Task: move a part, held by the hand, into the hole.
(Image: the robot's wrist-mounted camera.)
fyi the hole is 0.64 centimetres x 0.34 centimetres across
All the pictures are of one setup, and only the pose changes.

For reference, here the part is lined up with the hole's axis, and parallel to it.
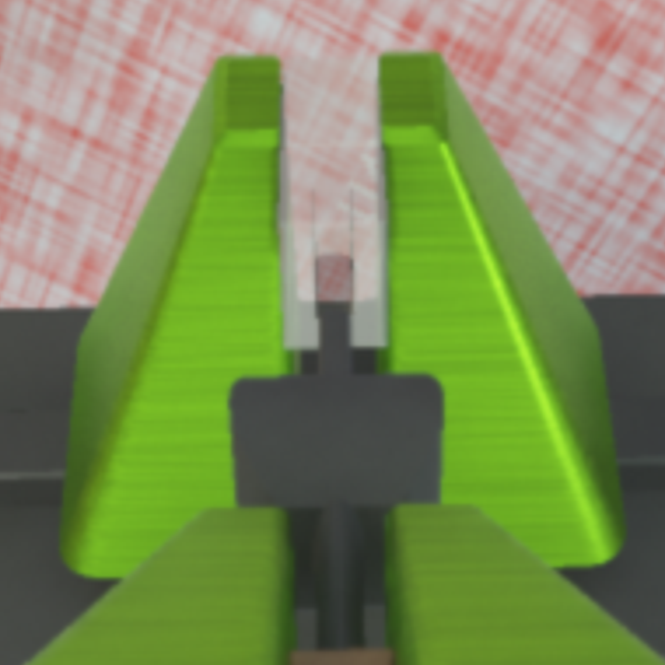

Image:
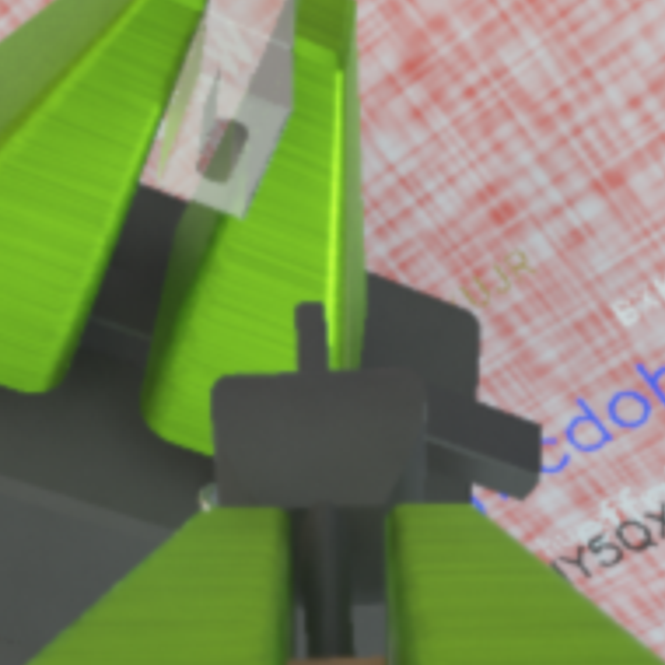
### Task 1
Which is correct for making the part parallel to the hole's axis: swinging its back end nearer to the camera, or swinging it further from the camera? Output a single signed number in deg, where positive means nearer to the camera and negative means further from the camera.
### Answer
1
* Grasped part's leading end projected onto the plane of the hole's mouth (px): [312, 158]

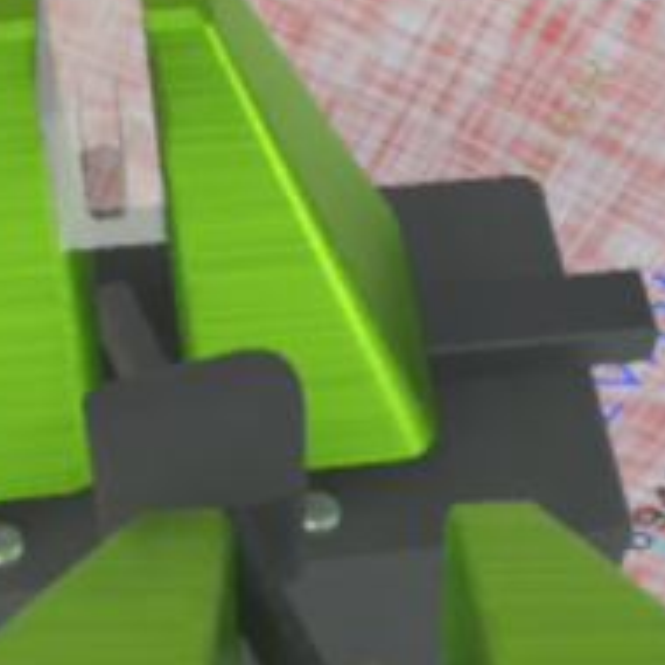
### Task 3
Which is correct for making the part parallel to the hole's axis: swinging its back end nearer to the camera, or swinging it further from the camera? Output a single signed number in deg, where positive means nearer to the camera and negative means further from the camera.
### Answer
5
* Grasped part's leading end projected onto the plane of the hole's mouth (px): [109, 228]

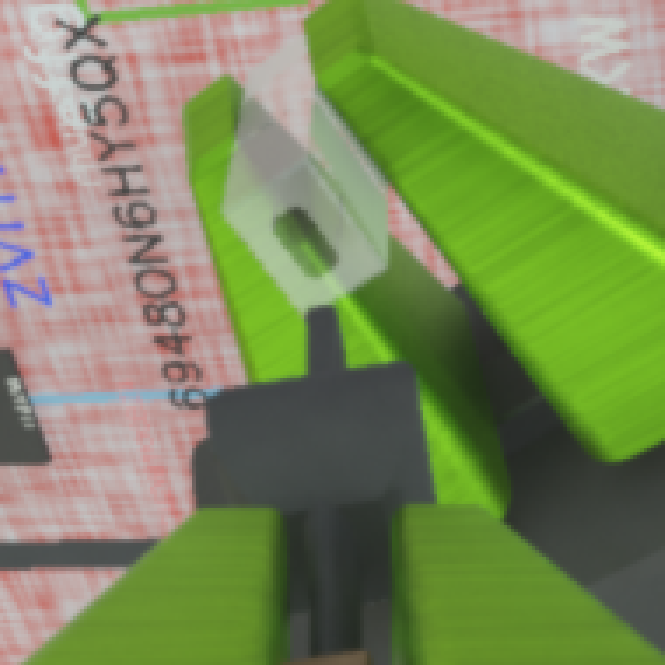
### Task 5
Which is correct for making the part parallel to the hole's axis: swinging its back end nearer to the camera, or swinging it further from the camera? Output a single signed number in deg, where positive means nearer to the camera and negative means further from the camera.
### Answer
4
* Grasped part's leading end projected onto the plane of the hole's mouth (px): [330, 270]

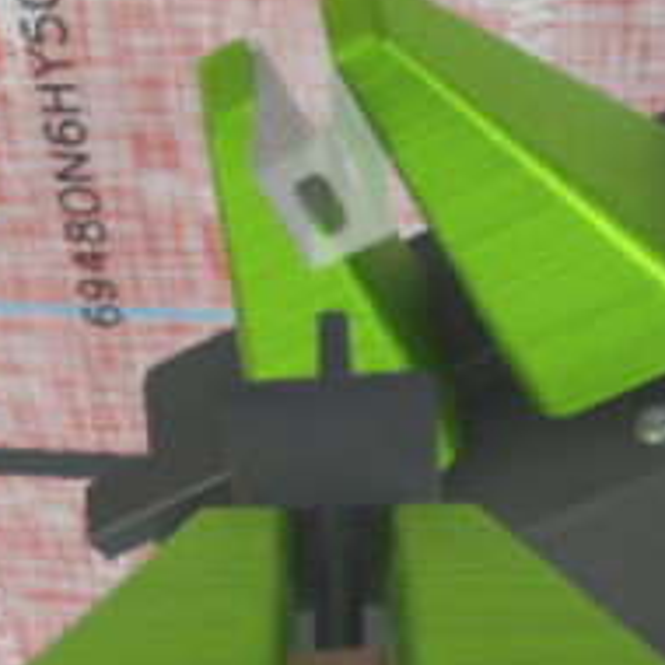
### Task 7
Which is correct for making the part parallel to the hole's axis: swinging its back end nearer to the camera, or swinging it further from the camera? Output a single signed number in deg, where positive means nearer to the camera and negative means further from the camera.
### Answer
0
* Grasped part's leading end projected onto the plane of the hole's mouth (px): [329, 176]

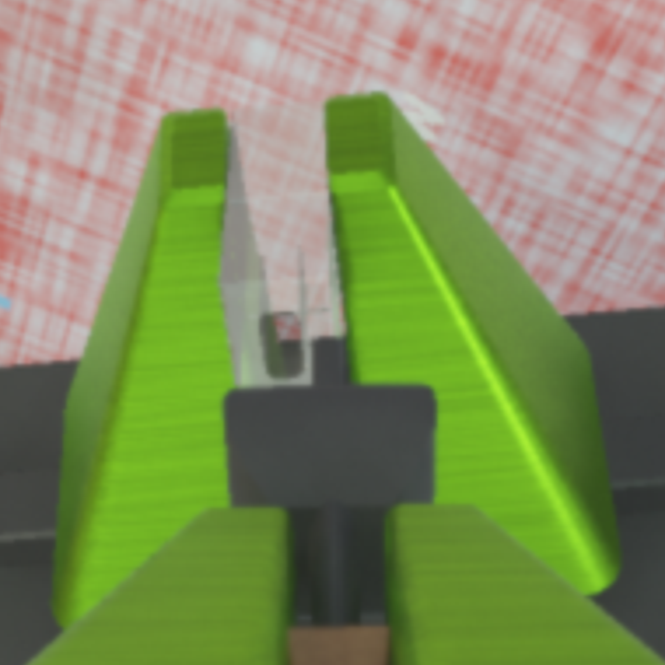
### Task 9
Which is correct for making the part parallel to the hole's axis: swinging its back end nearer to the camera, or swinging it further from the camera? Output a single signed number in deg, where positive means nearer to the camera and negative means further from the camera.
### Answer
-5
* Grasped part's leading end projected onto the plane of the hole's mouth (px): [327, 344]

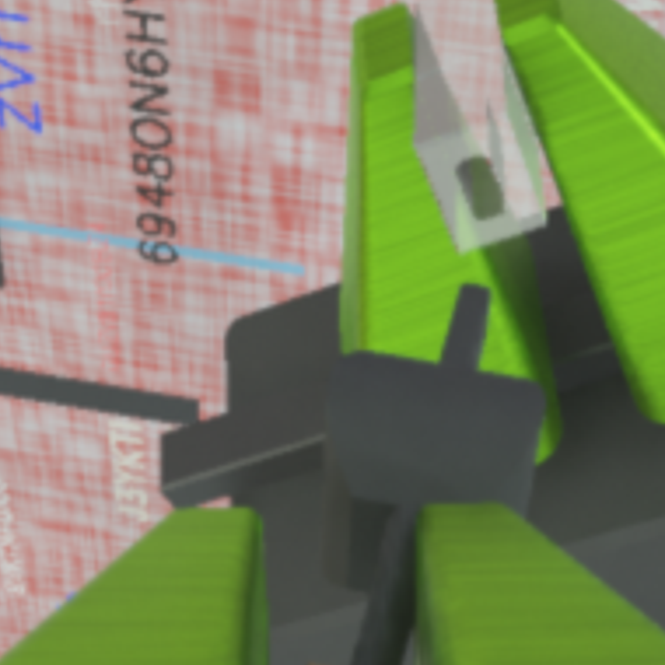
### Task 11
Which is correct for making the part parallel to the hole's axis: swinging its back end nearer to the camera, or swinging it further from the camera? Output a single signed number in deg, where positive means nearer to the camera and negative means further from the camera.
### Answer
3
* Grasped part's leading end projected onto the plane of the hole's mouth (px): [466, 149]

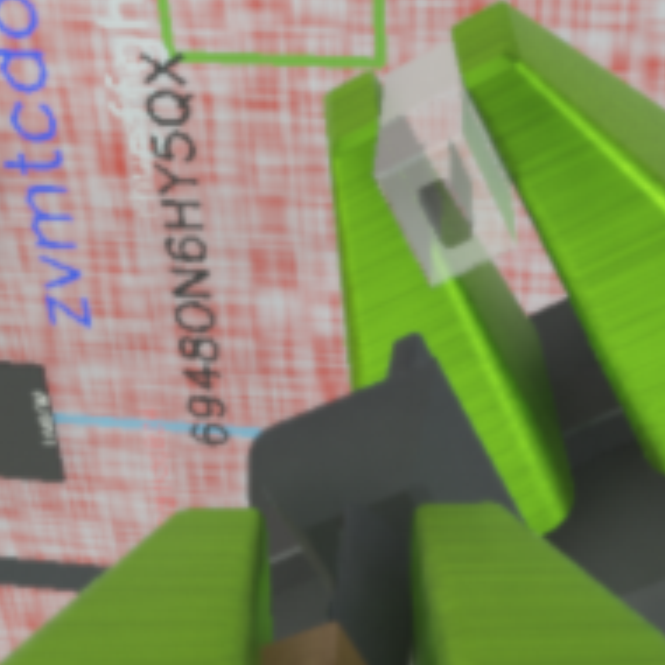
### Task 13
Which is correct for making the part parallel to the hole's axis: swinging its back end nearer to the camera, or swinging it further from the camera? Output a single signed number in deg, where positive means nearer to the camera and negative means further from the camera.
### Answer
4
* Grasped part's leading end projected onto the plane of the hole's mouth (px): [424, 253]
